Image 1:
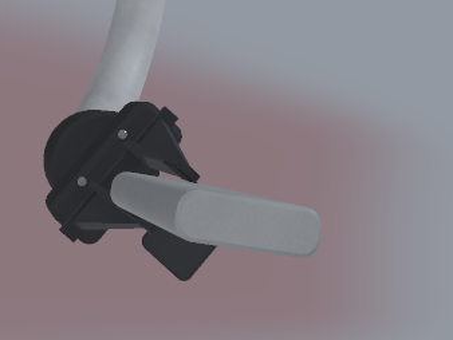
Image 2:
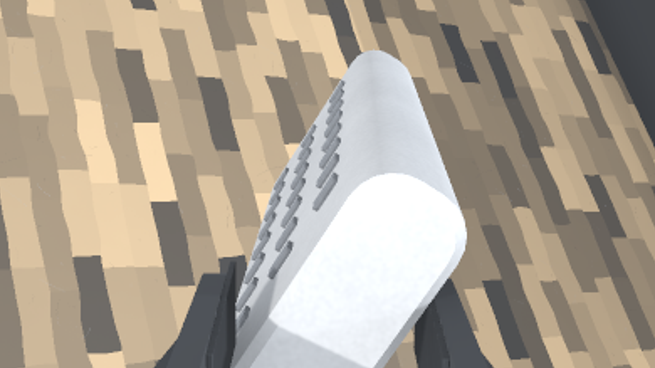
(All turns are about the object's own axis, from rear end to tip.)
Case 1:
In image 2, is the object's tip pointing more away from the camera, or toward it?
Away
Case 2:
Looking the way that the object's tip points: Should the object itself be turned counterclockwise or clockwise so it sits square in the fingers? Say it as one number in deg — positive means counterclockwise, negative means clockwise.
+31
